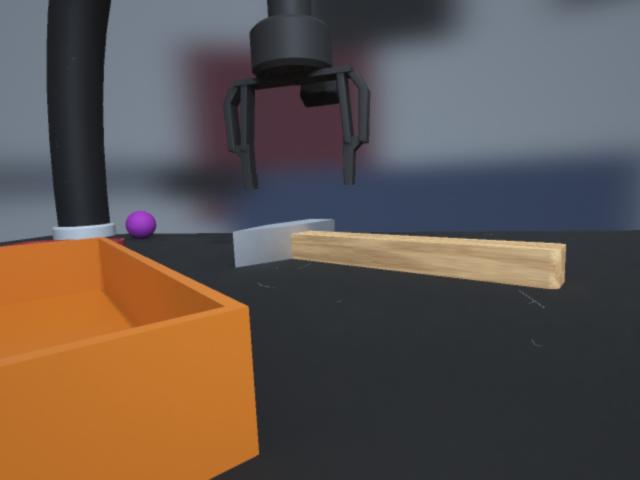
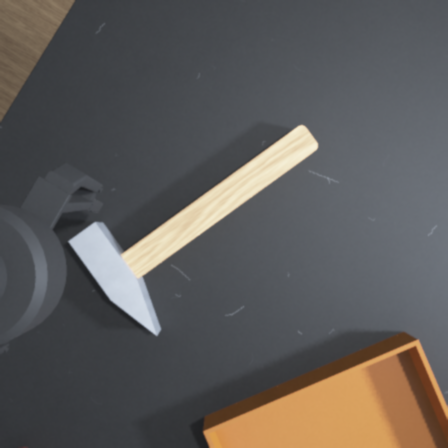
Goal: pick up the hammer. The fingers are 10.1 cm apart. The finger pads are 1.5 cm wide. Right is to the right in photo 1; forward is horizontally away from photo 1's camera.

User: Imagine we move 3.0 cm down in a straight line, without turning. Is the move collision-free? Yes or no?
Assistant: Yes
